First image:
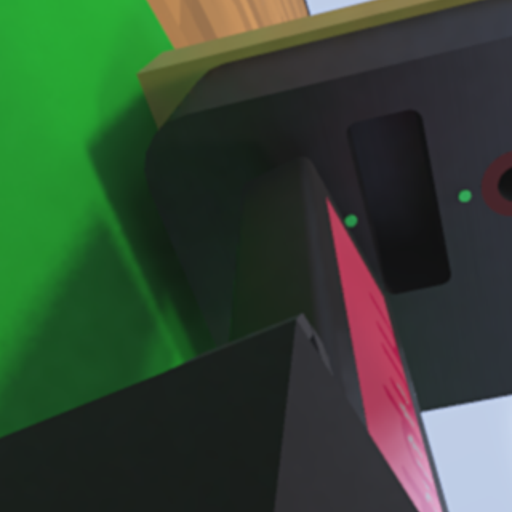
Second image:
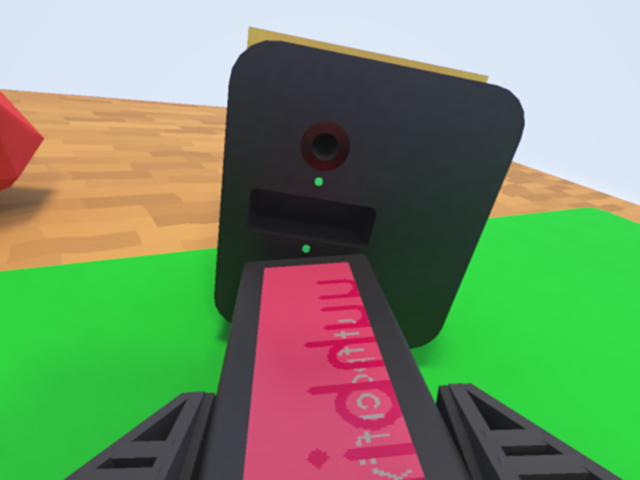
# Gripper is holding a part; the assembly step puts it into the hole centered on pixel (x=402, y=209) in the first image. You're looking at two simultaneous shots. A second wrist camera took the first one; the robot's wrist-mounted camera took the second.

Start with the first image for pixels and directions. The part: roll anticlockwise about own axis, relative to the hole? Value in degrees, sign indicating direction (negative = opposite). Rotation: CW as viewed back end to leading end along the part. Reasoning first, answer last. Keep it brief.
Across its leading end, its midline runs from (291, 262) to (349, 235)
Matched to the hole, that would run from (289, 257) to (351, 240)
So it's rolled about 12° anticlockwise
Answer: 12

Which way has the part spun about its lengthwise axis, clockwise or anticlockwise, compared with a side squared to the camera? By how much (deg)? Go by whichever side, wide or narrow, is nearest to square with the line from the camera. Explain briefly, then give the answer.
Across its leading end, its midline runs from (291, 262) to (349, 235)
Square to the camera, that would run from (288, 253) to (352, 244)
So it's rolled about 20° anticlockwise
Answer: 20 degrees anticlockwise

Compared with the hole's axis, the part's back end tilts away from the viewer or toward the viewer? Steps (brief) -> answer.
Leading end at (320, 248)
30 mm back along its center line: (338, 376)
If it were straight, that would be at (315, 369)
The difference has a component of 9.1 px away from the viewer
At about 6.25 px/mm, that's 9.1 / 6.25 = 1.5 mm
Its back end leans asin(1.5 / 30) = 3° that way, so its leading end points toward the viewer
Answer: Away

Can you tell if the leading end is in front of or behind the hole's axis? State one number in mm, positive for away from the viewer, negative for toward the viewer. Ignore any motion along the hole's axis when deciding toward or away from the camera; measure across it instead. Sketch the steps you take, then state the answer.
The first image: leading end at (320, 248), hole at (402, 209)
The second image: leading end at (306, 276), hole at (311, 219)
Let g be the gap along the axis, d the offset away from the first image's camera, and s the offset to the right in the first image
s ≈ -14.4 mm
In the first image it looks 3.5 mm out along the axis: 0.45 g + 0.88 d + 0.14 s = 3.5
In the second image it looks -1.2 mm across the axis (right is positive): 0.95 d + 0.3 s = -1.2
Solving: g = 5.8 mm, d = 3.3 mm
Answer: 3.3

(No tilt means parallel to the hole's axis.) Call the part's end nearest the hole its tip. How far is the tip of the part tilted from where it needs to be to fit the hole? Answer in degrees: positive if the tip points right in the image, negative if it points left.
-5°

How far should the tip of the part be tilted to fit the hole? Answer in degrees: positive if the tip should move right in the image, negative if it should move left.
+5°

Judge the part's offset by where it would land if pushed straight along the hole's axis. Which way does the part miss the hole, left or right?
left

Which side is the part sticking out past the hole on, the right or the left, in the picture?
left
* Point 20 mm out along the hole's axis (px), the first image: (415, 270)
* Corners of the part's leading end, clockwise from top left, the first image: (242, 186), (304, 155), (387, 303), (333, 327)
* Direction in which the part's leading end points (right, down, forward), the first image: [-0.12, -0.49, 0.86]
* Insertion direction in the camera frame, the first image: [-0.02, -0.46, 0.89]
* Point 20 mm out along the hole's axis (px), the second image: (311, 255)
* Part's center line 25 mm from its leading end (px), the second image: (313, 331)
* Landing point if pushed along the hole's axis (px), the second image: (306, 266)
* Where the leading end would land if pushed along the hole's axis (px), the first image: (321, 233)
